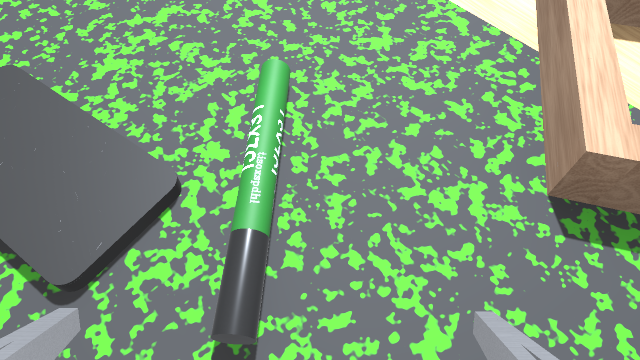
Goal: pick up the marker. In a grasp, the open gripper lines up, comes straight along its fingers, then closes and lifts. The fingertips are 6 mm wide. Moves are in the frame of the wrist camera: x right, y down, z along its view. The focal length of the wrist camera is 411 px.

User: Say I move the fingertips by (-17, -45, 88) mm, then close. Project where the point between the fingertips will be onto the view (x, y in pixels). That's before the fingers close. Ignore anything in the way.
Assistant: (260, 155)

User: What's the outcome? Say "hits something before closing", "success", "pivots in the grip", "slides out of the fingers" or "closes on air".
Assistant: success
